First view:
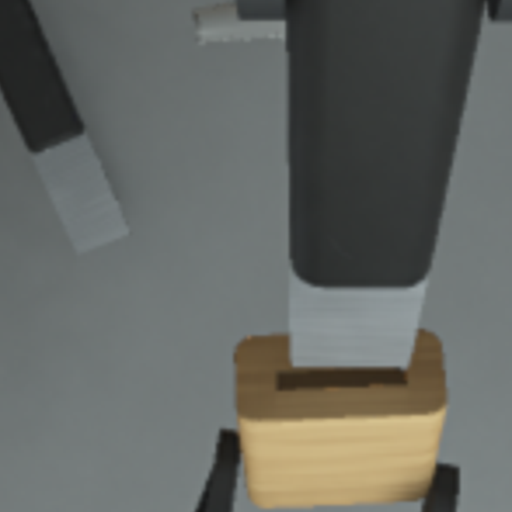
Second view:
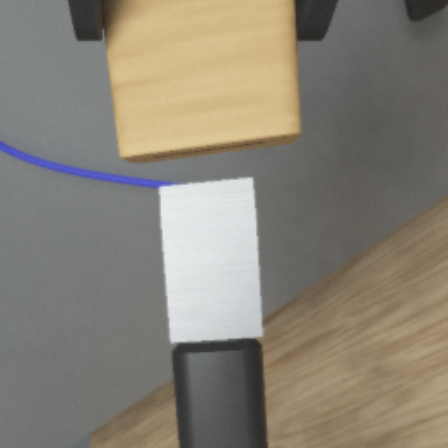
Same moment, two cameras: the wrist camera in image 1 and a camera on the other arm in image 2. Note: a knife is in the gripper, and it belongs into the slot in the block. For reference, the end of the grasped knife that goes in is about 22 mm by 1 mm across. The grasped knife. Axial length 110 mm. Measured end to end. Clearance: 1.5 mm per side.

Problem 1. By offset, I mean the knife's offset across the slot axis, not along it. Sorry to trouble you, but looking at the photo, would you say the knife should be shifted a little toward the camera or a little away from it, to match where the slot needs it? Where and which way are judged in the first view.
away
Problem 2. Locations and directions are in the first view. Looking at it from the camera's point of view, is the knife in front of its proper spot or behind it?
front
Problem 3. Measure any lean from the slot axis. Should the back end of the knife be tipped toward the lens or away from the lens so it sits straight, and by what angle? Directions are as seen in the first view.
Away from the lens, 6°
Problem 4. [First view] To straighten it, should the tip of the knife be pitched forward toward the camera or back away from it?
The tip should be pitched forward toward the camera.
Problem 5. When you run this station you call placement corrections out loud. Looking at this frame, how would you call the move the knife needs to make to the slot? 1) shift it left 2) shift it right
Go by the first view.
1
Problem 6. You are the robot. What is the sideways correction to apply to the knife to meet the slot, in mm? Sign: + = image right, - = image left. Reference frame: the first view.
-1.5 mm
